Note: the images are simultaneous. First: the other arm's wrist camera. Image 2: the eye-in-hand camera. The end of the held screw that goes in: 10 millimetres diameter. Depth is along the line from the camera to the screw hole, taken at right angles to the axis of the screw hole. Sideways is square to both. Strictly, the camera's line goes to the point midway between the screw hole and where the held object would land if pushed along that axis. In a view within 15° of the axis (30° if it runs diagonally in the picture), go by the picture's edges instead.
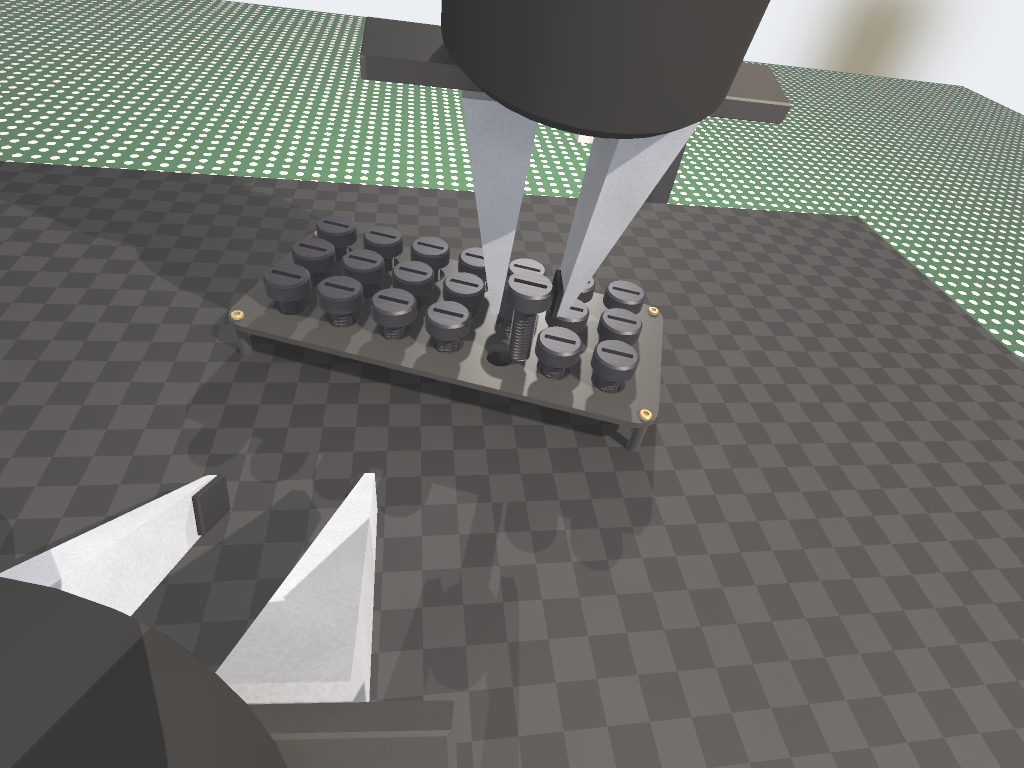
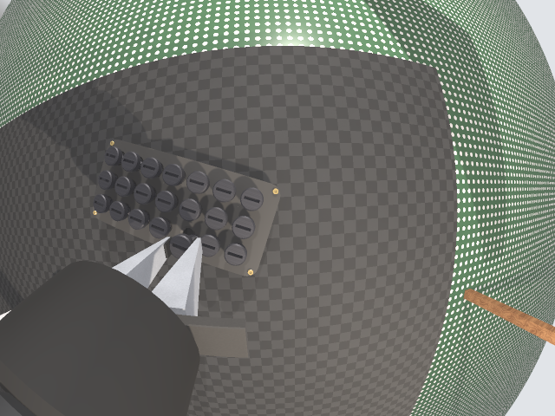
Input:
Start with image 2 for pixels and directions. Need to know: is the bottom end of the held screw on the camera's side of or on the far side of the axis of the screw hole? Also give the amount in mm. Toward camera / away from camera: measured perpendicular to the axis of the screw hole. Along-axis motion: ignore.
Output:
5.0 mm to the camera's side
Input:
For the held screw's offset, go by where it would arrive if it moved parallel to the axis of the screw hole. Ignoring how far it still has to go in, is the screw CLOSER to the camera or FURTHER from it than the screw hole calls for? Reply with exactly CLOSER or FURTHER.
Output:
CLOSER
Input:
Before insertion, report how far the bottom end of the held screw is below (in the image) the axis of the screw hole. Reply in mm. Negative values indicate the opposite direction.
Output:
6.7
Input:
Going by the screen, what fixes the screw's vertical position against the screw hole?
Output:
Bring it higher
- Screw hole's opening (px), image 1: (499, 355)
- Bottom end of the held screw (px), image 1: (518, 354)
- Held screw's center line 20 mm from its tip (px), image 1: (524, 316)
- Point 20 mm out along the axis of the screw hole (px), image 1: (504, 318)
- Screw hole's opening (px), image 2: (187, 234)
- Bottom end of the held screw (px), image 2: (194, 239)
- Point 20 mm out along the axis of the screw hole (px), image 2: (180, 237)
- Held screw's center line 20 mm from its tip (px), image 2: (186, 243)
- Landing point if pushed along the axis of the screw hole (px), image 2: (195, 238)
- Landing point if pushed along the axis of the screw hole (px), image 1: (517, 361)
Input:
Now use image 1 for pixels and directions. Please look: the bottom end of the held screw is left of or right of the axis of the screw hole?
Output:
Right
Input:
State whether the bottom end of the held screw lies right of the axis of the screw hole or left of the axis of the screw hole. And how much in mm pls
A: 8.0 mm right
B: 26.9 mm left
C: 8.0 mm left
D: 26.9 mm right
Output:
A
